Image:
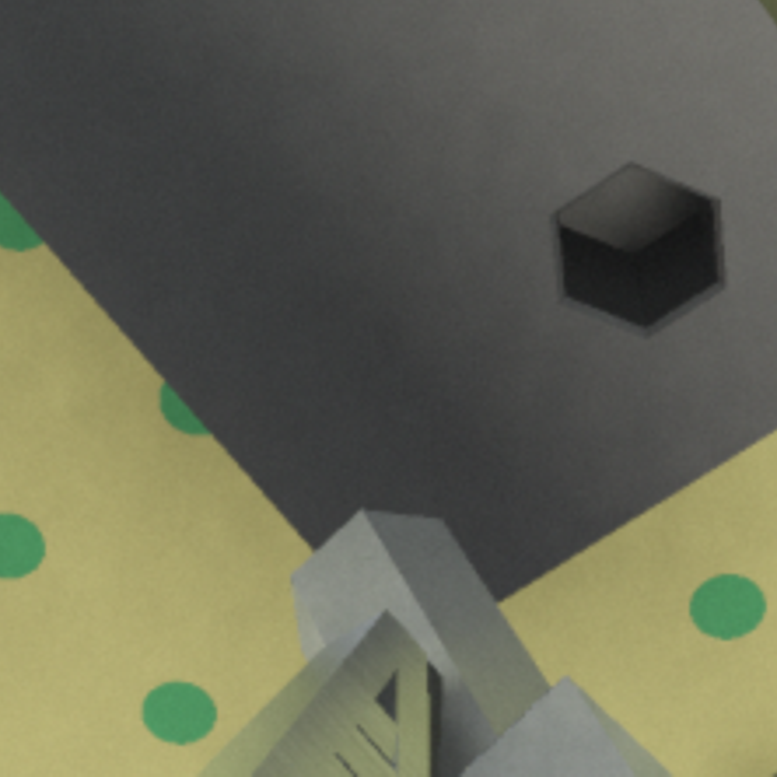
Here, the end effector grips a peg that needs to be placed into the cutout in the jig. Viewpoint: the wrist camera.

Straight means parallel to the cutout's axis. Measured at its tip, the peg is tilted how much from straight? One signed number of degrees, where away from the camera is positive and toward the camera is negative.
-5°
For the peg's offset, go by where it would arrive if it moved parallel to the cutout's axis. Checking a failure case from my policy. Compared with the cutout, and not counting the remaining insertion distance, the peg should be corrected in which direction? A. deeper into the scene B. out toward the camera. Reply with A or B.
B
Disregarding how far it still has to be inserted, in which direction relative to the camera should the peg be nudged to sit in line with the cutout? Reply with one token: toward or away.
toward
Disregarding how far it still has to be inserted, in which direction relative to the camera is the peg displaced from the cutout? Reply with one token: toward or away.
away
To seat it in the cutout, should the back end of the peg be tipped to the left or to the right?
left
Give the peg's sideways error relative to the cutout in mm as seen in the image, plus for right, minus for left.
-23.4 mm
